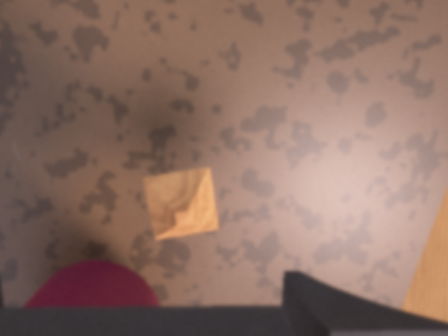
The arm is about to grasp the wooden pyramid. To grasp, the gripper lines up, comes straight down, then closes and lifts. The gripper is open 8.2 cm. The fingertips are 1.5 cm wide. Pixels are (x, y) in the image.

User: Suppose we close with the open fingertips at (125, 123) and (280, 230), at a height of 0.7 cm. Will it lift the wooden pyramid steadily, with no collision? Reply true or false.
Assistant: false
